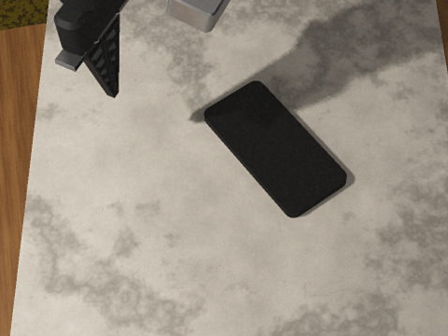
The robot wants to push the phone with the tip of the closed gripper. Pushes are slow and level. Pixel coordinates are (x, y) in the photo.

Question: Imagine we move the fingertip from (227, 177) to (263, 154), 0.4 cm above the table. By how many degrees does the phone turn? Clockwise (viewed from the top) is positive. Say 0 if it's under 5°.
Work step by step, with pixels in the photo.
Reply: In the photo, it goes mostly right.
The center of mass is at (274, 146).
The push's line passes through the center of mass.
Pushing right, through the center of mass, slides it with almost no turn.
Answer: 0
